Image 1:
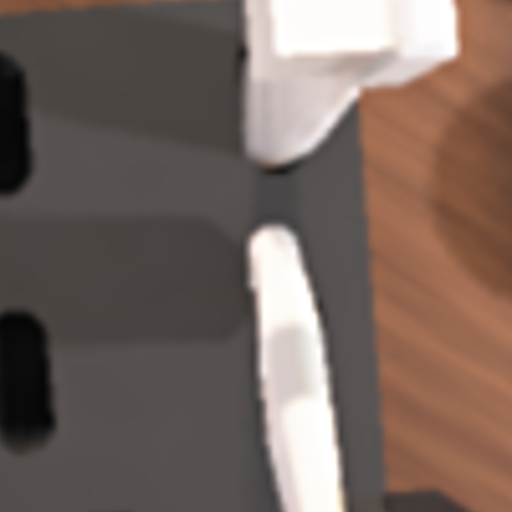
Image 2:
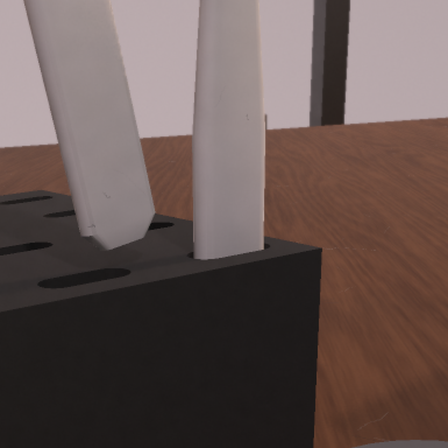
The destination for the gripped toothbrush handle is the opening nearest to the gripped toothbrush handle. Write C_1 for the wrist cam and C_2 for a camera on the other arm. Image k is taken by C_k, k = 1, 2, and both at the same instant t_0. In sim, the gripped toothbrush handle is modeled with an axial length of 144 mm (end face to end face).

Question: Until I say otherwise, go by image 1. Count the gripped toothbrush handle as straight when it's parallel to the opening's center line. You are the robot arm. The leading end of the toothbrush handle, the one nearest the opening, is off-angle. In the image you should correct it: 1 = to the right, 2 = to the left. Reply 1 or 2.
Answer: 2
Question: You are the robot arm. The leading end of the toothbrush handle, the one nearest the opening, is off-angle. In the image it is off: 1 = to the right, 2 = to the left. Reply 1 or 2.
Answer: 1
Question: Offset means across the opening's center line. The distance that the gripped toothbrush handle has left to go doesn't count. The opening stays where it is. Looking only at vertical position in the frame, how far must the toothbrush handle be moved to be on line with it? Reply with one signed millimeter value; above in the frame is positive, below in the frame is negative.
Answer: -10 mm
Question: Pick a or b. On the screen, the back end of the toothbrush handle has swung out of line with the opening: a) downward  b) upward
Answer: a
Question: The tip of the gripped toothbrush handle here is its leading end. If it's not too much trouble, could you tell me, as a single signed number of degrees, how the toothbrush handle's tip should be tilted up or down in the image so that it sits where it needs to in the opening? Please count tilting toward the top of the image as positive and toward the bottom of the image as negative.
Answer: -9°
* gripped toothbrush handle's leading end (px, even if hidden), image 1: (275,284)
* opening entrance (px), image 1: (292,357)
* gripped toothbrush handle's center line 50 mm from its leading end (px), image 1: (291,372)
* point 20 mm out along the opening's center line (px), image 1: (311,367)
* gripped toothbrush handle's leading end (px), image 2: (122,243)
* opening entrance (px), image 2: (84,277)
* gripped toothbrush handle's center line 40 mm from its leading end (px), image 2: (75,36)
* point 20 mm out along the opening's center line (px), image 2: (78,174)
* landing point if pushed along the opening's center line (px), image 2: (123,267)
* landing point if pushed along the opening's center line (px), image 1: (271,284)
